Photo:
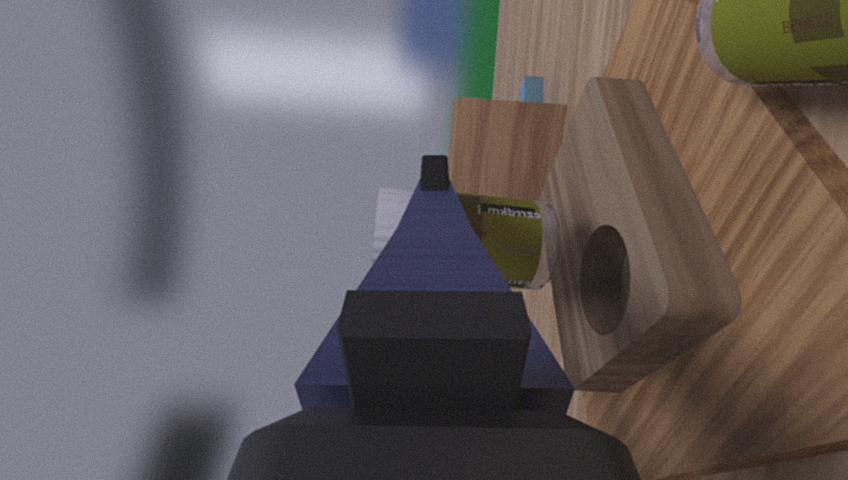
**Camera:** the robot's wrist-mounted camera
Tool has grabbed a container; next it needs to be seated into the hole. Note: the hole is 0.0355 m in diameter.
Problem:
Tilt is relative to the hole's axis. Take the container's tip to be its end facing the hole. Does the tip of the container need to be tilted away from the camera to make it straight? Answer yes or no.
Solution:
no

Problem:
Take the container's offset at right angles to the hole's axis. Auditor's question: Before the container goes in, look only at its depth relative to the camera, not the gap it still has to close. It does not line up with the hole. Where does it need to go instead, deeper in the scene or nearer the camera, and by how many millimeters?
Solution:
Nearer the camera, 8 mm

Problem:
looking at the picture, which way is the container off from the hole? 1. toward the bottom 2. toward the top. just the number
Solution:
2

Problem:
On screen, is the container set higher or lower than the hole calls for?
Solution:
higher

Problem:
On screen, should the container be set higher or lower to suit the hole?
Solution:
lower
